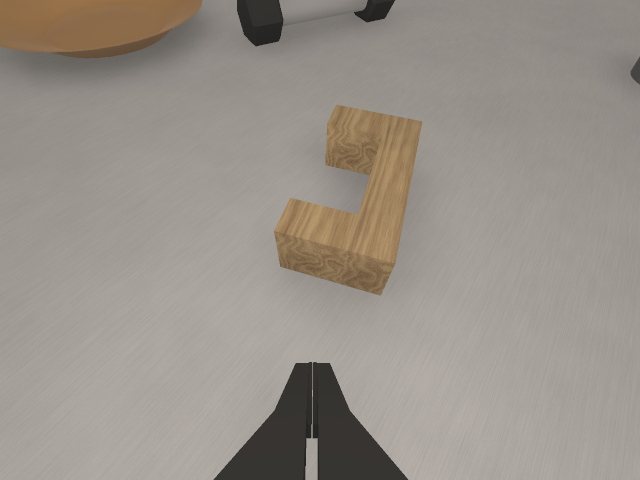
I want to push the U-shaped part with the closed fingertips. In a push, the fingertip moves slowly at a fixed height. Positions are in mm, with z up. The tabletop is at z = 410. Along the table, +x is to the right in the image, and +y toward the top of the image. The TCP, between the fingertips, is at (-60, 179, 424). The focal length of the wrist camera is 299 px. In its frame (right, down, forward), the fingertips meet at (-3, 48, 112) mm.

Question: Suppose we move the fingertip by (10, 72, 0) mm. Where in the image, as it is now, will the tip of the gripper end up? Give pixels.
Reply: (334, 218)

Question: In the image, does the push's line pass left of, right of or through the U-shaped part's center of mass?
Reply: Left of it

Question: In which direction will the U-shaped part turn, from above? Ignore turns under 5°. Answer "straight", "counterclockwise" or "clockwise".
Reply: clockwise

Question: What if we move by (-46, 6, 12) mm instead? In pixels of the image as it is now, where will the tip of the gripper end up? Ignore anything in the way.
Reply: (181, 340)

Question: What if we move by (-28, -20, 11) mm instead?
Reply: (218, 431)

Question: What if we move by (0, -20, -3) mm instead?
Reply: (311, 433)
